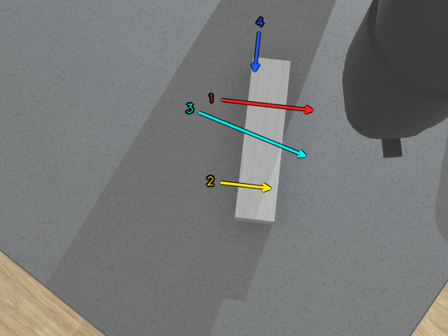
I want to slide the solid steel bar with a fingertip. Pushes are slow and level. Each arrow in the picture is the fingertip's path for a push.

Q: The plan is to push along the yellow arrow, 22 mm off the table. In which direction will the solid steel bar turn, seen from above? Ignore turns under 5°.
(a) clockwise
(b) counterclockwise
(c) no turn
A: b

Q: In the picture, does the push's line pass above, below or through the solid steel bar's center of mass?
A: Below it

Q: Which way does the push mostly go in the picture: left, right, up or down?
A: right
